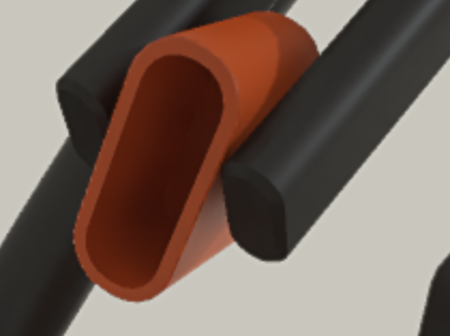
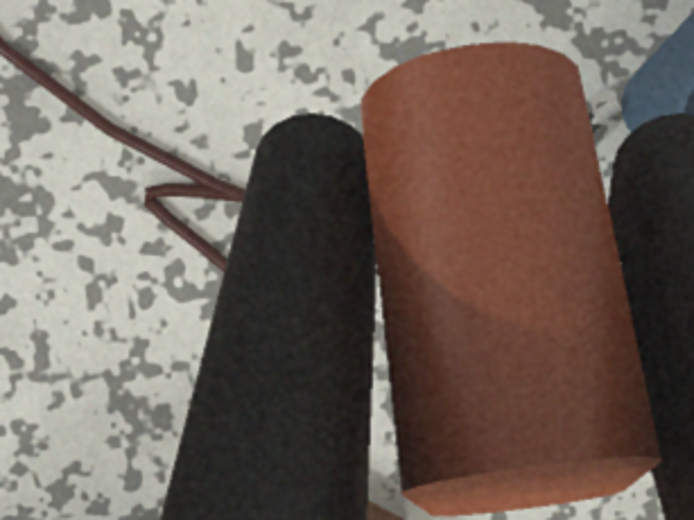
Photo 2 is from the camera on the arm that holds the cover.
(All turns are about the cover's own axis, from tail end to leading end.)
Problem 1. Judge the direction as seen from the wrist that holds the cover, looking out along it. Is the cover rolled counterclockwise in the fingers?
Yes
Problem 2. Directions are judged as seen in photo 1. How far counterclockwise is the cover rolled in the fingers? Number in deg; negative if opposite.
-6
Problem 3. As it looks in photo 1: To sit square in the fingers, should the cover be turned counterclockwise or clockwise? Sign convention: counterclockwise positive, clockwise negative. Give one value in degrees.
+6
